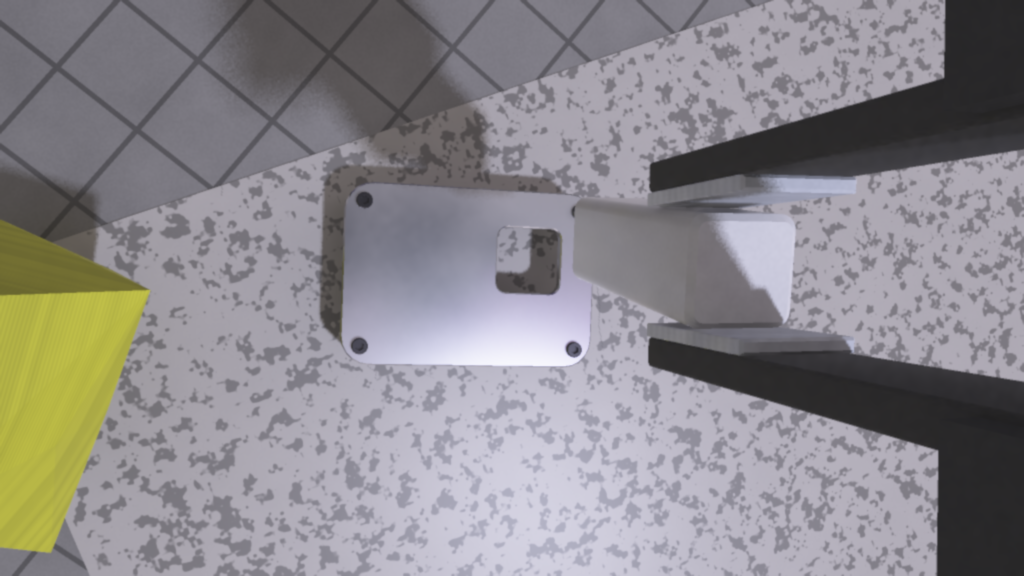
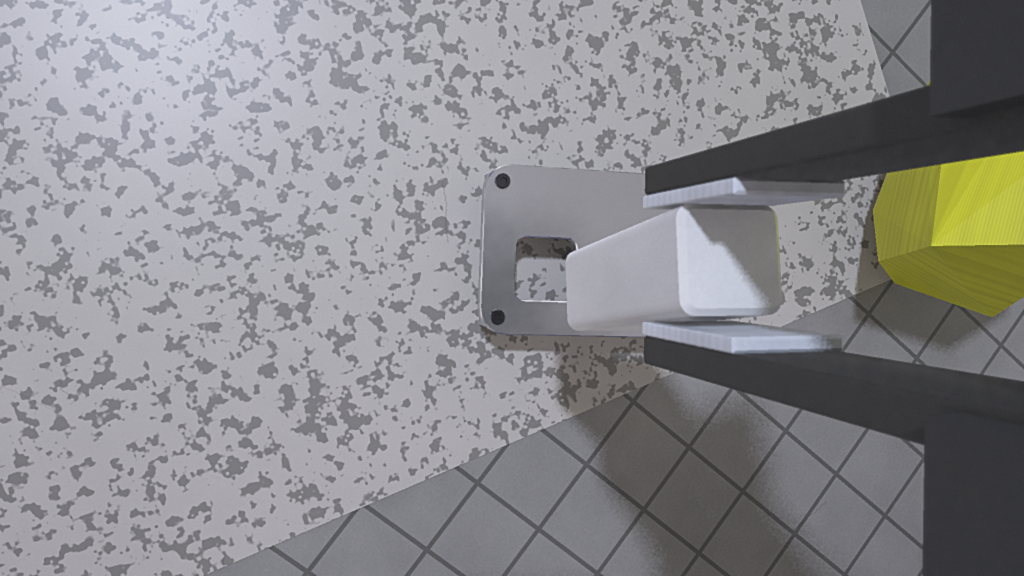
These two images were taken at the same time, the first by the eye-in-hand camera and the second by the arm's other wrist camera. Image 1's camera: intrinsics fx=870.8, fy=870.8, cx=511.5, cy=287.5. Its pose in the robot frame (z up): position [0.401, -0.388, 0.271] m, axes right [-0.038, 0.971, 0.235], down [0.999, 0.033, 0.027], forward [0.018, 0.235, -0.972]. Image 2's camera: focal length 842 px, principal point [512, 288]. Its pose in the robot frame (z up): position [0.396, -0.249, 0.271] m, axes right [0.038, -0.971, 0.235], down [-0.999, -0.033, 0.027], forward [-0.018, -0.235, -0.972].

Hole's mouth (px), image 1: [528, 260]
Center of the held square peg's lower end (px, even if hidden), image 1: [611, 238]
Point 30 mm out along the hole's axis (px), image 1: [557, 260]
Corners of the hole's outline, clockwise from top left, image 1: [498, 226], [561, 229], [559, 294], [495, 292]
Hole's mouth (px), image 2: [545, 269]
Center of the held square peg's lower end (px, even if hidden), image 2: [602, 291]
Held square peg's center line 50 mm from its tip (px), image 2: [696, 267]
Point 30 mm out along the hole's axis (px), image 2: [575, 269]
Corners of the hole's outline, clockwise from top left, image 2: [516, 236], [577, 239], [574, 301], [514, 299]
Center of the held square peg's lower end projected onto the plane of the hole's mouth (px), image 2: [535, 285]
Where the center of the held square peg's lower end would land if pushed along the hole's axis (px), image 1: [540, 244]
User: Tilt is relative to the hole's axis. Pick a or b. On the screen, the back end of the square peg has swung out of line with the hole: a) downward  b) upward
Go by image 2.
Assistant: b
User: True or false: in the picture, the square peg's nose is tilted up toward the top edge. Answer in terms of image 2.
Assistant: False
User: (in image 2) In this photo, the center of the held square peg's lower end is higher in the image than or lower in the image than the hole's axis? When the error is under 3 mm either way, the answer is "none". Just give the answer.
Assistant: Lower
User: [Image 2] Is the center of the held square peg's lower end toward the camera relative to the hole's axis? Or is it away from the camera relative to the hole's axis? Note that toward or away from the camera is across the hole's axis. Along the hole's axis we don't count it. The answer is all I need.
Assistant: Toward
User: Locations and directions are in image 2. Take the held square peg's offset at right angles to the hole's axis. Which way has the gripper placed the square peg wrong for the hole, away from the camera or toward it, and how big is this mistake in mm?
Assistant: Toward the camera, 3 mm.
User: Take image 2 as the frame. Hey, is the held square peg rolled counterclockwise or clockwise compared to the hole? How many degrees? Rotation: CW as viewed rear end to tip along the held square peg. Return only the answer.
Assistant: Counterclockwise, 2.1°
